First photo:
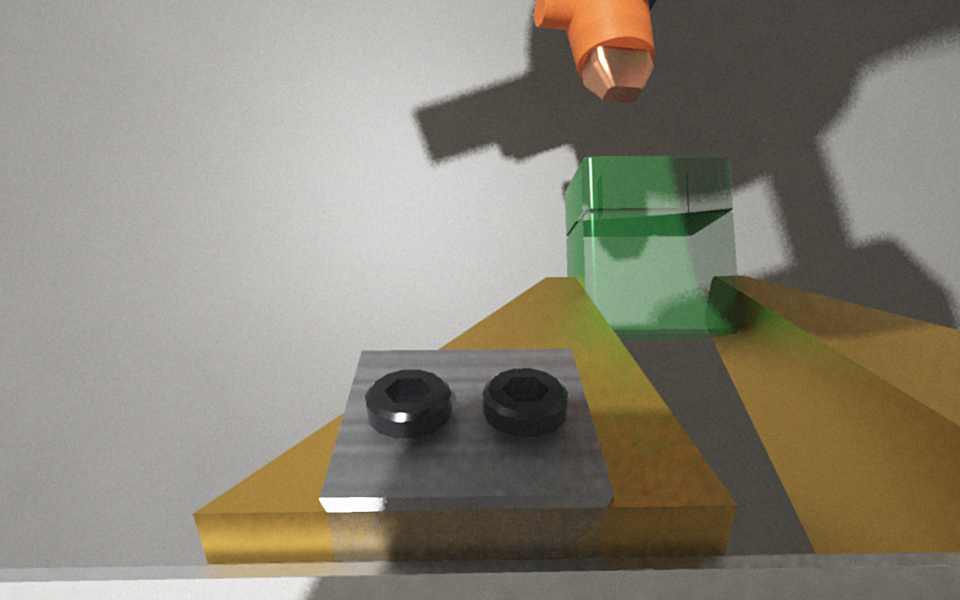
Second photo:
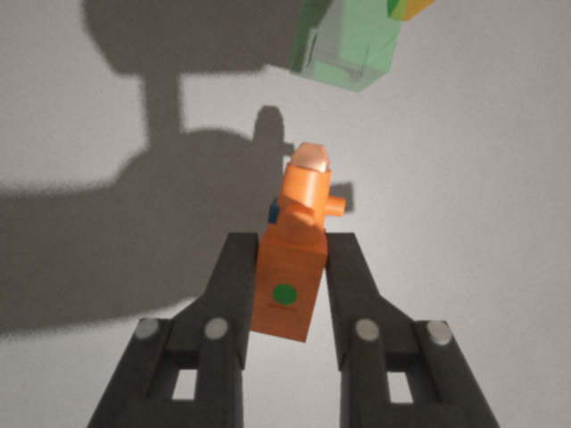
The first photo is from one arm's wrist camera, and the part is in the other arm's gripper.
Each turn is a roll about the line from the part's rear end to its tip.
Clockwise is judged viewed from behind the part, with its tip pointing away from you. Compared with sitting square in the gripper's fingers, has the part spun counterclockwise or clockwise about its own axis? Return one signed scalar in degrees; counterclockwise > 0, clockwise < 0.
6.1
